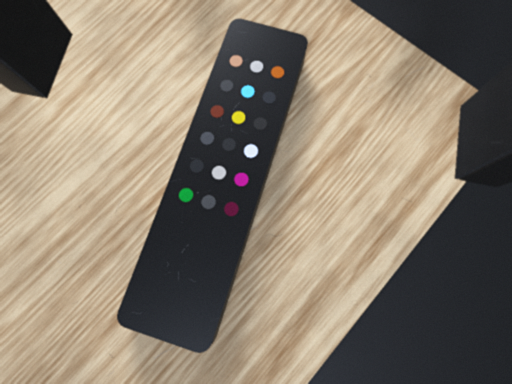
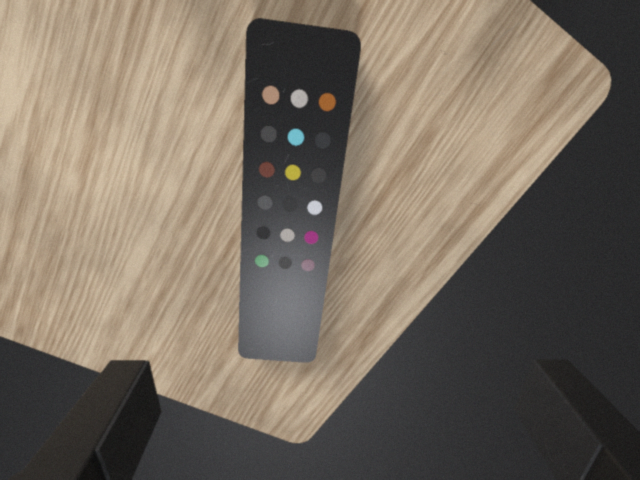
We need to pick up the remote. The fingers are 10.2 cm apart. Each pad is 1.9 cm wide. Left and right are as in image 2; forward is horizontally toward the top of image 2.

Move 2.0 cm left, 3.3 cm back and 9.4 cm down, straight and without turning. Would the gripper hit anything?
No.

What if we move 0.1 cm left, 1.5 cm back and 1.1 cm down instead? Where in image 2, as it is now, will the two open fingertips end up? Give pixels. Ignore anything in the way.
[175, 393] and [489, 391]

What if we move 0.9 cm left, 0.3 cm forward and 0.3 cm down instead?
[126, 372] and [490, 372]

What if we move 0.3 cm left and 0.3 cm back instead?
[147, 395] and [509, 394]
